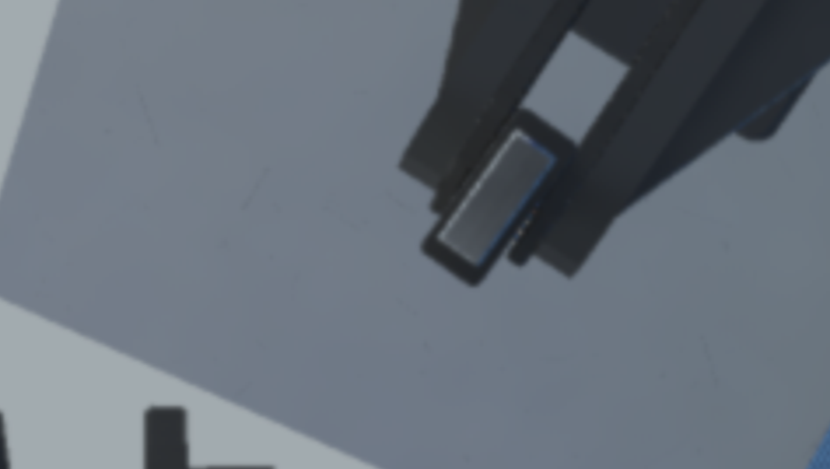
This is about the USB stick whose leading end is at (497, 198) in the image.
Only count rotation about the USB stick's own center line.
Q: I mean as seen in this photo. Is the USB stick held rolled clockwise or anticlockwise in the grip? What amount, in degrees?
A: 3 degrees clockwise
